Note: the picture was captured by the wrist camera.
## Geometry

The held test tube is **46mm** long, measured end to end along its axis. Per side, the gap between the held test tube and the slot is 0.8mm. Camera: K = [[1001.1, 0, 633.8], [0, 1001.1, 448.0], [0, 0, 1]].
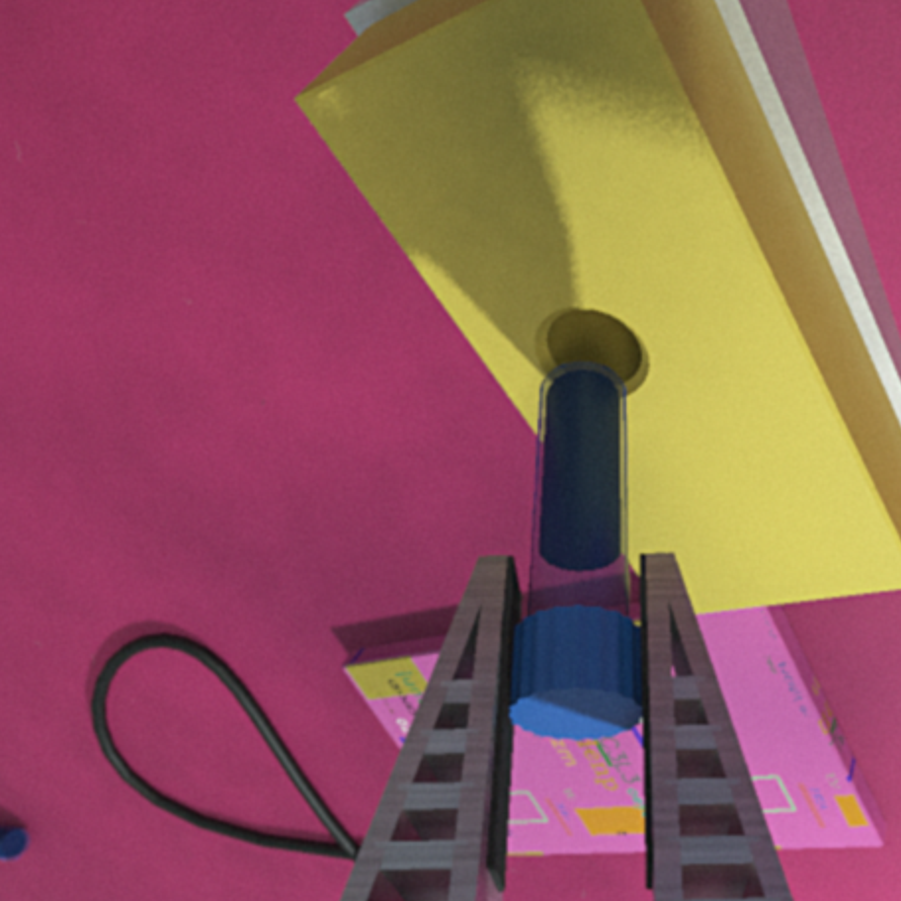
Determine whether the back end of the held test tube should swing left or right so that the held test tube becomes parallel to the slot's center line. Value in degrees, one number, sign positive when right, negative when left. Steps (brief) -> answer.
Tip at (583,387)
30 mm back along its center line: (579,584)
If it were straight, that would be at (512,558)
The difference has a component of 72.1 px right
At about 8.73 px/mm, that's 72.1 / 8.73 = 8.3 mm
Its back end leans asin(8.3 / 30) = 16° that way, so its tip points left
=> -16
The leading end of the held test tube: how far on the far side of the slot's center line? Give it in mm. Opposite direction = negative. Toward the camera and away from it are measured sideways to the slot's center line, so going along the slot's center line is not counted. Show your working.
Tip at (583,387), slot at (591,355)
Gap along the axis ≈ 2.6 mm
Pushed straight in, it lands at (588,374)
Its miss has a component of 19.1 px farther from the camera
Scale that way ≈ 5.46 px/mm
Offset = 19.1 / 5.46 = 3.5 mm
=> +3.5
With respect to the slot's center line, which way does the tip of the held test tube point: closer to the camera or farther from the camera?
Closer
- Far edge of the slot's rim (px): (578,388)
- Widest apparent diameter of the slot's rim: 99 px
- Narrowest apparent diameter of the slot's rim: 73 px
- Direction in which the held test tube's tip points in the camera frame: [-0.02, -0.80, 0.60]
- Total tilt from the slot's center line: 16°
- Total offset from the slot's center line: 3.5 mm
